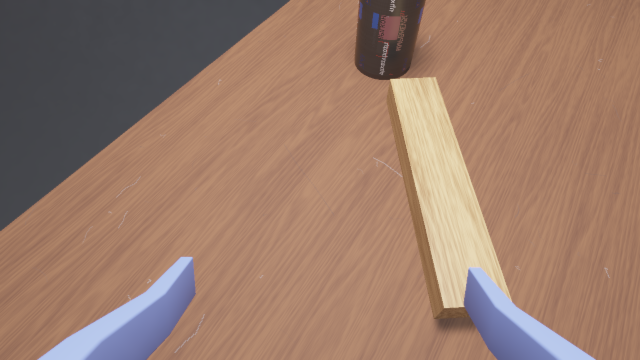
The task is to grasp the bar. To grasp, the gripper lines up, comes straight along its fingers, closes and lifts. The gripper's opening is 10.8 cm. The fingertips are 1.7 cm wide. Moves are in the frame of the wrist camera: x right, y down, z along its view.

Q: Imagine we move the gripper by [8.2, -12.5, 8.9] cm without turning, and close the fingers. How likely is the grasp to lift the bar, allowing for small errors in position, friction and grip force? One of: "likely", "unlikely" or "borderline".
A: unlikely

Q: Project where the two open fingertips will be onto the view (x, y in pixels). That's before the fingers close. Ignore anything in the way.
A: [368, 45] and [539, 48]
